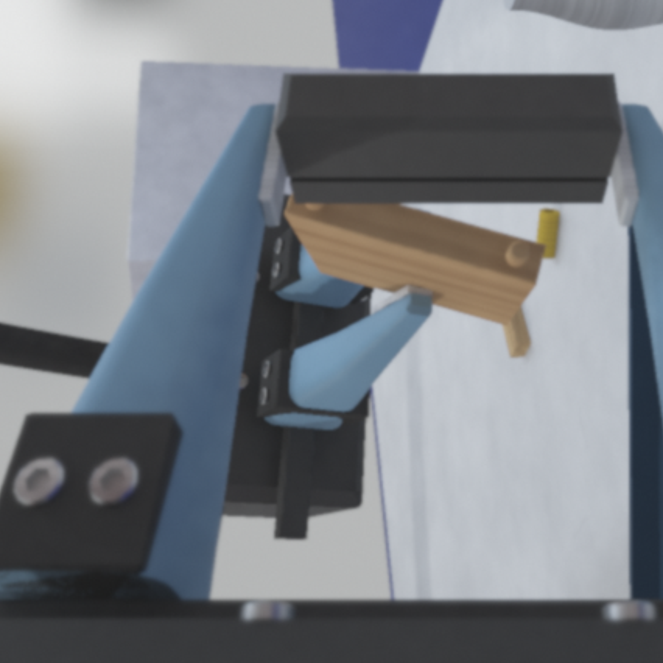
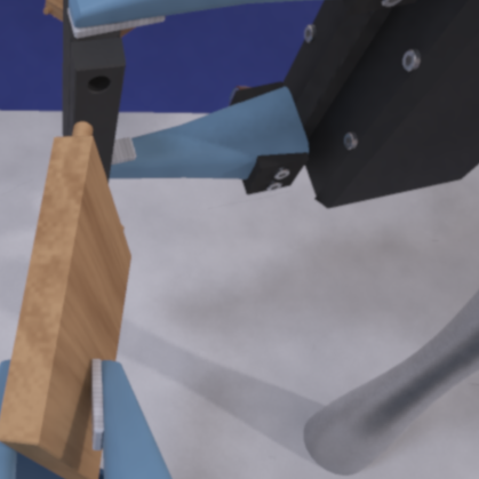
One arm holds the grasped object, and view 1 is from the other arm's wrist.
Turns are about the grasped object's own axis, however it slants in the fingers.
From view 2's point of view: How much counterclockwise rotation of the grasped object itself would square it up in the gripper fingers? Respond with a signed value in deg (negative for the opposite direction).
-15
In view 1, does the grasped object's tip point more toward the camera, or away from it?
Toward
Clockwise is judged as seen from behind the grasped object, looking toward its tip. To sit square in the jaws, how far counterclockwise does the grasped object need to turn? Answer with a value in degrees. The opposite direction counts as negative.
-15
